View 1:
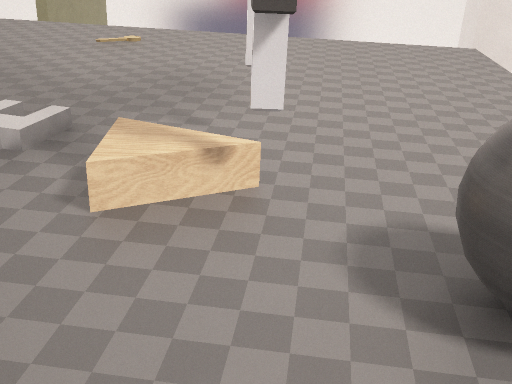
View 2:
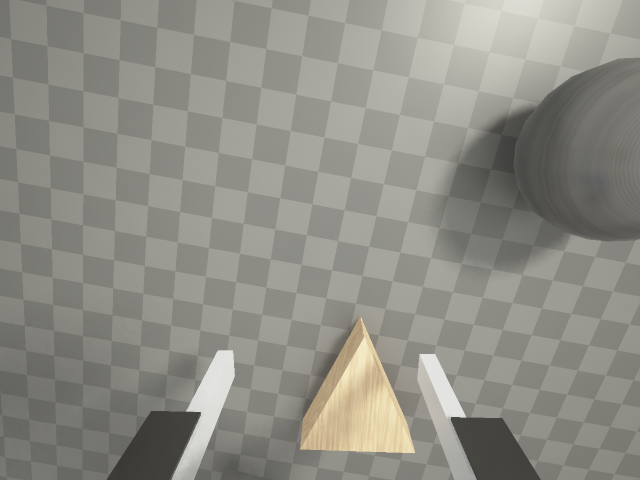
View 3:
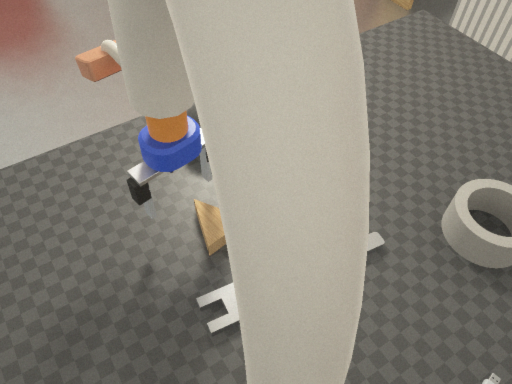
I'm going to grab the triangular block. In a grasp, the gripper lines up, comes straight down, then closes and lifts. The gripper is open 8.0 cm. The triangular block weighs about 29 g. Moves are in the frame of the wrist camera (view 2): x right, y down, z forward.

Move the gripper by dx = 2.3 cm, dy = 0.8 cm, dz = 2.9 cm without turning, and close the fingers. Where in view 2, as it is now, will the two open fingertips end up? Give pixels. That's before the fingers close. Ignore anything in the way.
[292, 358] and [446, 360]

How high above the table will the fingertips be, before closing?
1.7 cm

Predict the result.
It's held firmly, and lifts cleanly.
